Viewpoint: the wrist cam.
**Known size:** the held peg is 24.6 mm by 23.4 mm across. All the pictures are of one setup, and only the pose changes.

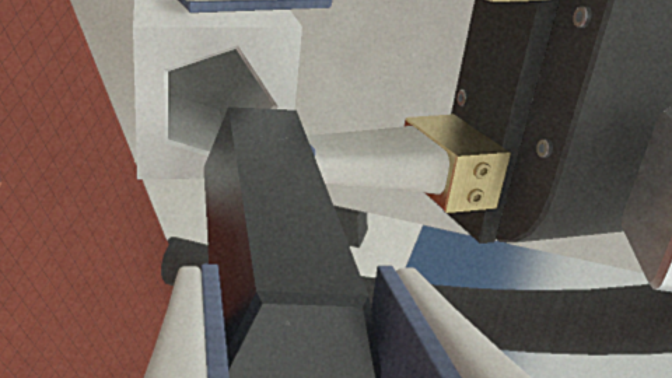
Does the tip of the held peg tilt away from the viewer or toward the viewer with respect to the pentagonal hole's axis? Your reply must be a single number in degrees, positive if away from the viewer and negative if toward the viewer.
1
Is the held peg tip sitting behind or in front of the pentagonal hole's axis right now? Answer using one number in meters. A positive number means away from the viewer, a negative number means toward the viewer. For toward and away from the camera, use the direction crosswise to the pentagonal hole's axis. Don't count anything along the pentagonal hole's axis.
0.0093
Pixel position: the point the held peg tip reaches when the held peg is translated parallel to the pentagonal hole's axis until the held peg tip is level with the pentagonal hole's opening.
(252, 134)

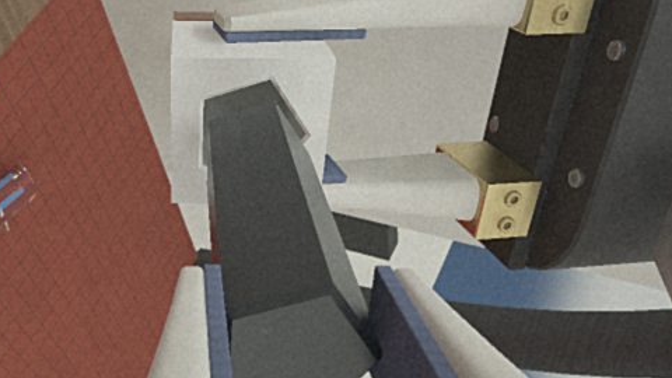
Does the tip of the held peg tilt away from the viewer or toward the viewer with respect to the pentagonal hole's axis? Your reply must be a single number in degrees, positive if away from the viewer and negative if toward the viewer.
0
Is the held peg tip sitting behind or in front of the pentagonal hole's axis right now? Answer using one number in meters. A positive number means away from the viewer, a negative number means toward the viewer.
0.0000
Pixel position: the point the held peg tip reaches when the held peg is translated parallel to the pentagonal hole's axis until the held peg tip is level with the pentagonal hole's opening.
(249, 134)

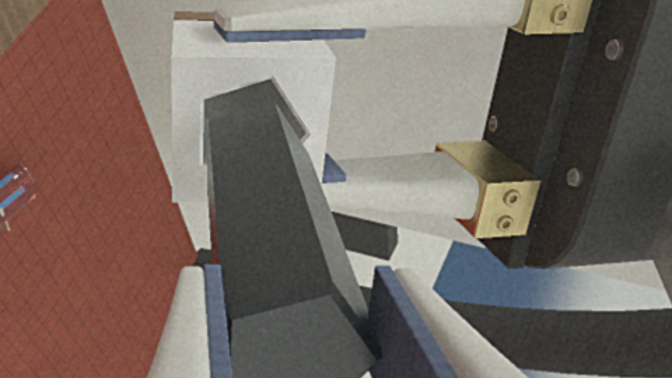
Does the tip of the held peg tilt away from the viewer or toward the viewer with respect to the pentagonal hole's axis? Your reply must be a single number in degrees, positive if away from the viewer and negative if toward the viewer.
0
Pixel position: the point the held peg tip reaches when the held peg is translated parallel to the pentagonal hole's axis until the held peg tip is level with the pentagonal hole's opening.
(249, 134)

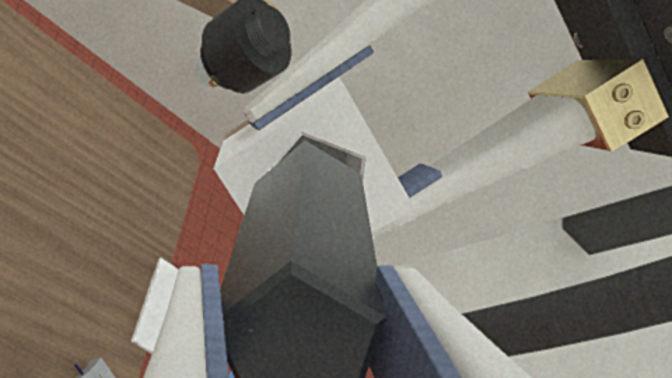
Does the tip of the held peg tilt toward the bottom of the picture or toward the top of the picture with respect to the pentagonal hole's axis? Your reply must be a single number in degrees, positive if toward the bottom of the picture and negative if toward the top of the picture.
-1
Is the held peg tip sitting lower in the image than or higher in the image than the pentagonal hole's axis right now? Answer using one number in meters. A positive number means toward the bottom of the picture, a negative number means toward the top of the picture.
-0.0027
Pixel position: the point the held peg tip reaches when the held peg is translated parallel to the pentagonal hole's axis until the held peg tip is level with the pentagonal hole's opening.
(306, 177)

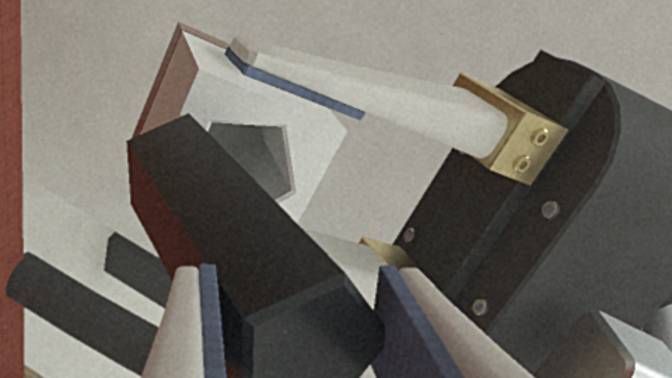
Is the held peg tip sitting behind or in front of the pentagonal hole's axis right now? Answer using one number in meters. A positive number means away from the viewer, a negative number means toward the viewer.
-0.0080
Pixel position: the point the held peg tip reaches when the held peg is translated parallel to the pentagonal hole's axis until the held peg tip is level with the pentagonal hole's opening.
(171, 162)
